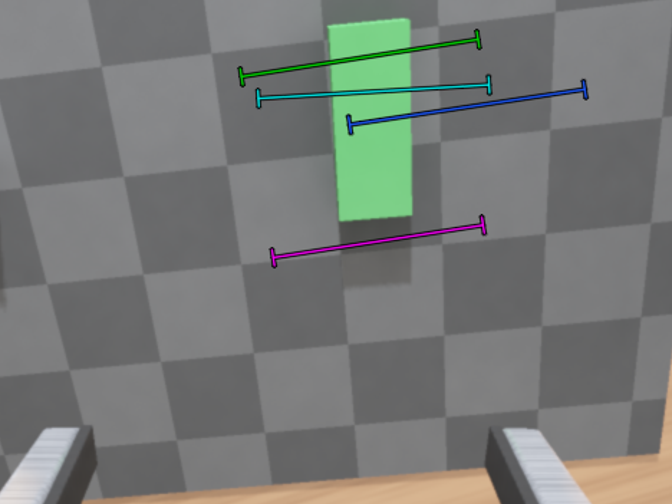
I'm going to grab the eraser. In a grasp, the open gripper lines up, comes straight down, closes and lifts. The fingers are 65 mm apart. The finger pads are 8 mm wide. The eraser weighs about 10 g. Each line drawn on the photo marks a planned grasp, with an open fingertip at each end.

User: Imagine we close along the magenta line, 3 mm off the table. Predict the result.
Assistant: The fingers miss it, and close on air.
